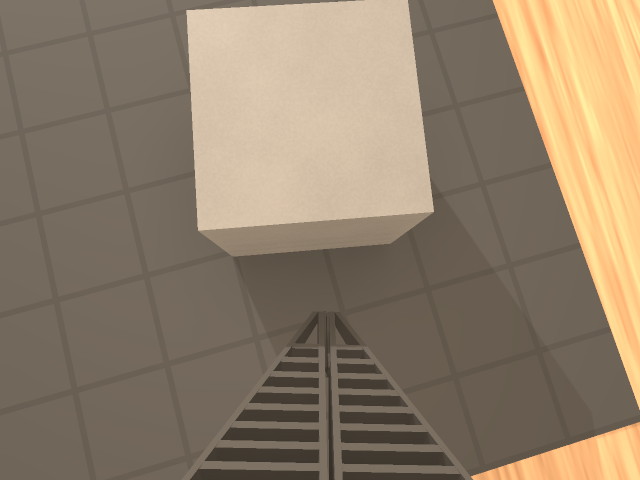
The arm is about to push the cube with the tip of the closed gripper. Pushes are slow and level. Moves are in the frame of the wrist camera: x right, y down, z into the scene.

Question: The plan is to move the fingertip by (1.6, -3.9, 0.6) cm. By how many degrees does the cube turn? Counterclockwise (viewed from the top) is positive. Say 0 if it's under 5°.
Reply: 16

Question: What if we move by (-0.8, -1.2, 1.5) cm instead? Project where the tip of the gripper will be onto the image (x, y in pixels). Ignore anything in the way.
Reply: (303, 274)

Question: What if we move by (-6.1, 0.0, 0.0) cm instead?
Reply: (130, 317)

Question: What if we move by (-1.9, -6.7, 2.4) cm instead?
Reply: (273, 121)

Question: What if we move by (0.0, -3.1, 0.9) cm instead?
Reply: (325, 219)

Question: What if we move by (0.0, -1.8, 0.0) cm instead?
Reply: (326, 260)
